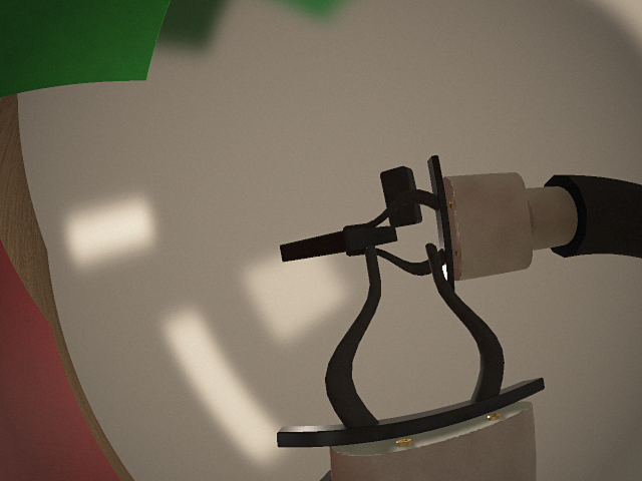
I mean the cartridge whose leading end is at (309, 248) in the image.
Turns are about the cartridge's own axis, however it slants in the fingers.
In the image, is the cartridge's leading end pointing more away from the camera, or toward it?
toward
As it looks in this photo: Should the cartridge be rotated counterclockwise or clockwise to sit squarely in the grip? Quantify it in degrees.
4° clockwise
